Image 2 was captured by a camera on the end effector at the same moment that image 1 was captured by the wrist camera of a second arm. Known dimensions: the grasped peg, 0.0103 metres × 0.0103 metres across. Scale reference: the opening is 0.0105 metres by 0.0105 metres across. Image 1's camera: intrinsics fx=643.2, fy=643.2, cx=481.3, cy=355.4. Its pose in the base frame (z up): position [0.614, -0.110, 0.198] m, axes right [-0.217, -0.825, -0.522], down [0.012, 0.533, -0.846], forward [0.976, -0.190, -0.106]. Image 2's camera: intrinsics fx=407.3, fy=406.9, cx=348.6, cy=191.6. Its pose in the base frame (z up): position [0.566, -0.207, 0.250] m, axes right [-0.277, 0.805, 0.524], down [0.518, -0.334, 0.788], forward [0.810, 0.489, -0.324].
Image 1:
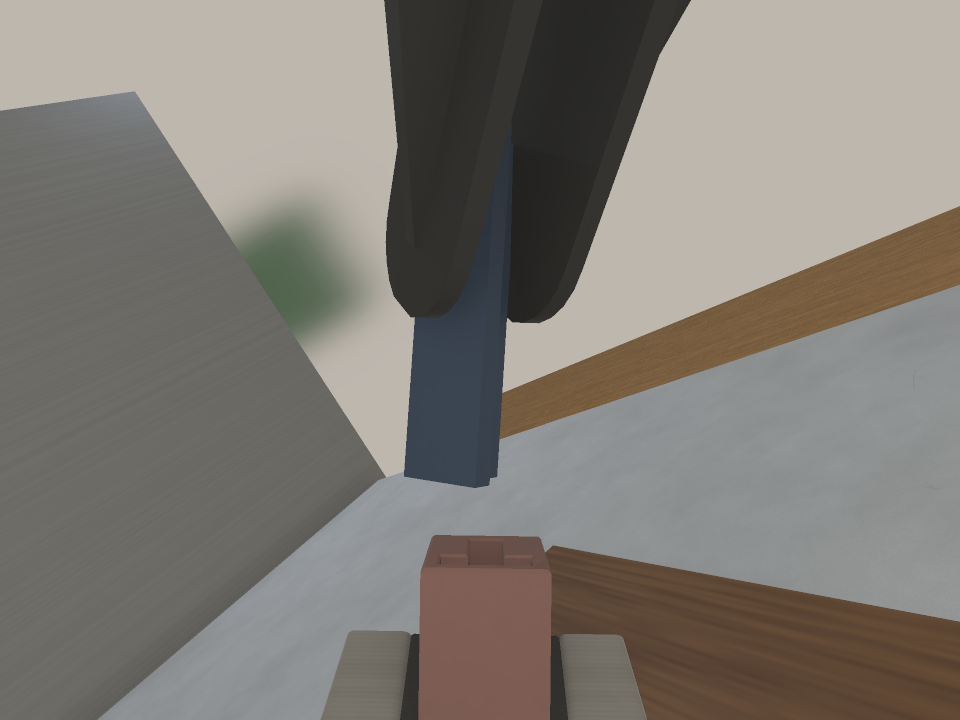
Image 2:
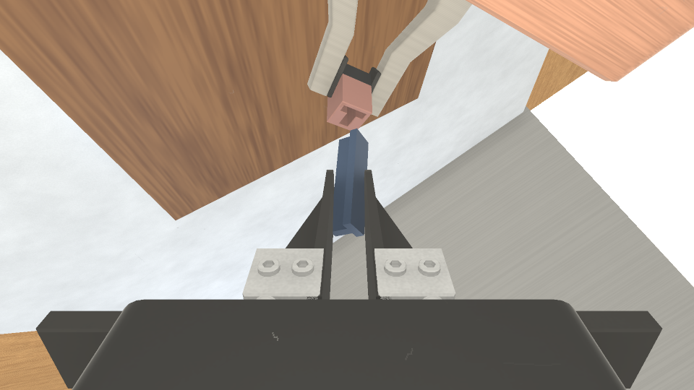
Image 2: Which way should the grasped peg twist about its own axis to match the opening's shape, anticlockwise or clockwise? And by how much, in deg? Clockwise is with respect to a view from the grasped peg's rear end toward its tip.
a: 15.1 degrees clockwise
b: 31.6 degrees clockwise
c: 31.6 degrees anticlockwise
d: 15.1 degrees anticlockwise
c
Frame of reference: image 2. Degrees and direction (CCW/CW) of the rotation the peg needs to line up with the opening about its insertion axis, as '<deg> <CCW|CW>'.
31.6 CCW
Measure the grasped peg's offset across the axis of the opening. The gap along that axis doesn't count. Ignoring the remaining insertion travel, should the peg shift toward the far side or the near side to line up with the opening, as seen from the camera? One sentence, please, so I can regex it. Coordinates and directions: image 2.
It should shift toward the near side.
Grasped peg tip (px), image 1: (462, 478)
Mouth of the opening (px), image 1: (486, 550)
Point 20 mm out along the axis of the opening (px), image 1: (488, 382)
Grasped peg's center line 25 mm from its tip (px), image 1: (475, 278)
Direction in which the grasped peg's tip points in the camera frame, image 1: [-0.06, 1.00, -0.05]
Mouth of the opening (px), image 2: (349, 118)
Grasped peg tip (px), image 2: (352, 139)
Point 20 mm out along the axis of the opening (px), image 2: (349, 155)
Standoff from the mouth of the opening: 8.0 mm
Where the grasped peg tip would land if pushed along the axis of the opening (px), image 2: (351, 124)
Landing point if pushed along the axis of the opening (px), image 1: (461, 543)
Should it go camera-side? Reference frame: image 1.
Yes.
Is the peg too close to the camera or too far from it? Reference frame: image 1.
Too far
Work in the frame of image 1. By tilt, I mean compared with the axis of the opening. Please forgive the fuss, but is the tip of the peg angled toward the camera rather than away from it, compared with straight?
Yes
